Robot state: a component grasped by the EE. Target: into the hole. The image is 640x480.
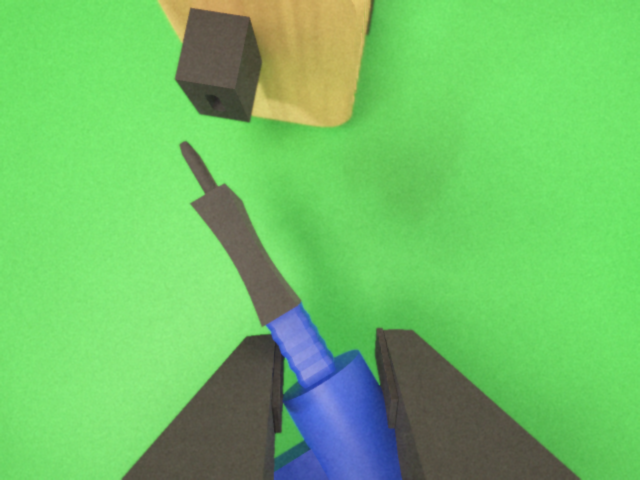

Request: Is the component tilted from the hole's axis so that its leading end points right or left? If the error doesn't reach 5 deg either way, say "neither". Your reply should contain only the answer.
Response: left
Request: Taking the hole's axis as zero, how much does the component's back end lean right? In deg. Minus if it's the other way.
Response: 39.1
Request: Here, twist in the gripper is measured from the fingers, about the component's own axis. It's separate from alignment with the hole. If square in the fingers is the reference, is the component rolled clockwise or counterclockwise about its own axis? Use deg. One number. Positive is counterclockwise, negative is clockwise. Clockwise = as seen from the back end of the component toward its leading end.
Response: 1.5
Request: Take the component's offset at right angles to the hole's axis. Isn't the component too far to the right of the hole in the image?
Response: No
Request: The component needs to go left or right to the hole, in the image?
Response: Right
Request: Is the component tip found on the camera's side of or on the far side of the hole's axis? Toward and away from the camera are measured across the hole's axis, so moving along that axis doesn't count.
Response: far side
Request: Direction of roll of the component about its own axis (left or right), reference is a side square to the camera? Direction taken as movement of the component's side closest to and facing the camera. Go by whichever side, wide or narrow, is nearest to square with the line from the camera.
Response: left
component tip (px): [185, 145]
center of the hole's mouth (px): [215, 103]
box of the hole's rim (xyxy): [204, 94, 225, 111]
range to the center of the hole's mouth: 7.7 cm
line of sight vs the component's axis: 67.8 deg
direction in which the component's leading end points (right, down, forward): [-0.51, -0.86, 0.06]
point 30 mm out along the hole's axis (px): [175, 290]
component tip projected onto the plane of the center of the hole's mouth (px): [195, 100]
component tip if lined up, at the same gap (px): [205, 149]
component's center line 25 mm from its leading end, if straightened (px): [151, 304]
